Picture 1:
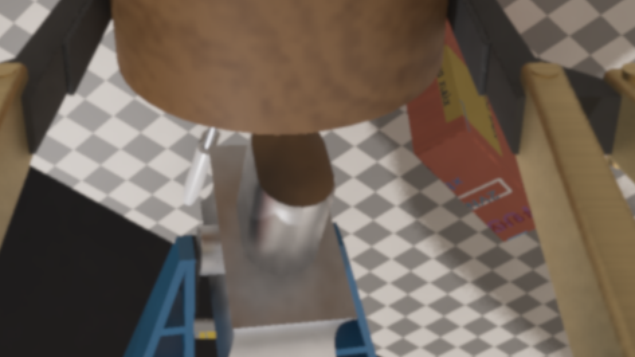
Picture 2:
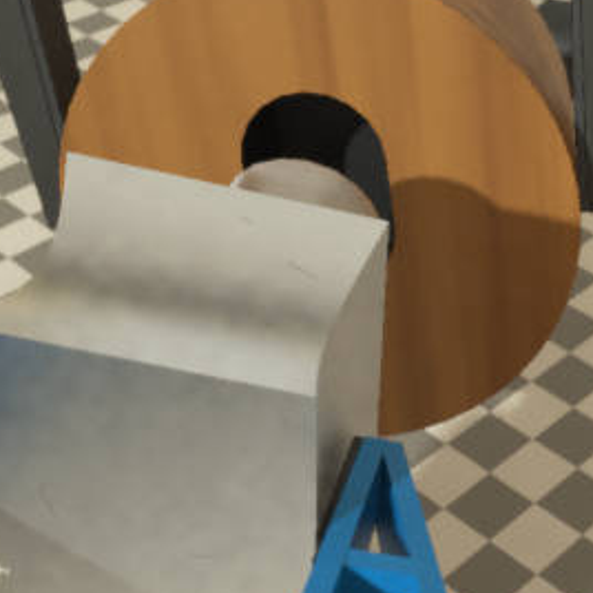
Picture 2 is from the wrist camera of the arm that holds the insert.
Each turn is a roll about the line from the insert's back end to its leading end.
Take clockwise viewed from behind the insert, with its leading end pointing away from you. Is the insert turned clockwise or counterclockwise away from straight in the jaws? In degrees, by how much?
0°
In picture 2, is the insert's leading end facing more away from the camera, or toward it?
Away
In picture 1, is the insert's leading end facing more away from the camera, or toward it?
Toward
